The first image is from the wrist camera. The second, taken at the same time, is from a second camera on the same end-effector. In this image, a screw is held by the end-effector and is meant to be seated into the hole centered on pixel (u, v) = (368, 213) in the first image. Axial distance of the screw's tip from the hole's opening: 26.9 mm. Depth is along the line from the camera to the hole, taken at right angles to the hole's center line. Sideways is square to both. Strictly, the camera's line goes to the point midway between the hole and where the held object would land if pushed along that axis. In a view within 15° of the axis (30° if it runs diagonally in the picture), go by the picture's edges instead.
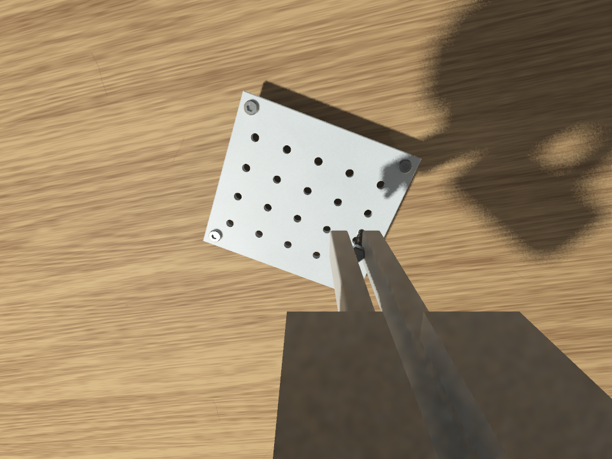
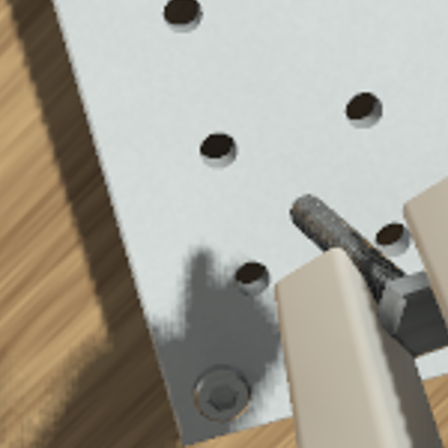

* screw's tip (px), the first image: (361,232)
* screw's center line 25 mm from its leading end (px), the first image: (356,254)
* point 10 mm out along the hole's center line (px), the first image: (370,219)
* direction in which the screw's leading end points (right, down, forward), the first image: [0.23, -0.26, 0.94]
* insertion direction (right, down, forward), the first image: [0.09, -0.32, 0.94]
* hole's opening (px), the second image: (218,150)
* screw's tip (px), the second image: (306,211)
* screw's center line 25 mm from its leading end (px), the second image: (424,318)
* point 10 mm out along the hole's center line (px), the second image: (231,182)
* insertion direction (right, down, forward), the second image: [-0.09, -0.33, 0.94]
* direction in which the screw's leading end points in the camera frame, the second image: [-0.23, -0.28, 0.93]
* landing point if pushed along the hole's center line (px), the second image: (260,121)
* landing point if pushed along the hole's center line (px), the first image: (357,213)
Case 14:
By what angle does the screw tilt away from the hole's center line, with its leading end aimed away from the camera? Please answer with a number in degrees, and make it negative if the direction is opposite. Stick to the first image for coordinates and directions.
5
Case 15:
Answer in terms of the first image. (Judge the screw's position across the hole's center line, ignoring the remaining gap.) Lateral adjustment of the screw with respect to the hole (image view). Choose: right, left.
Right
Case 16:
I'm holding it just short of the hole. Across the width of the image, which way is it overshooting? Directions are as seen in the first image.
To the left.
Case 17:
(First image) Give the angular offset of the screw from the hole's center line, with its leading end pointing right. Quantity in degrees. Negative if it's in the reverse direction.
7
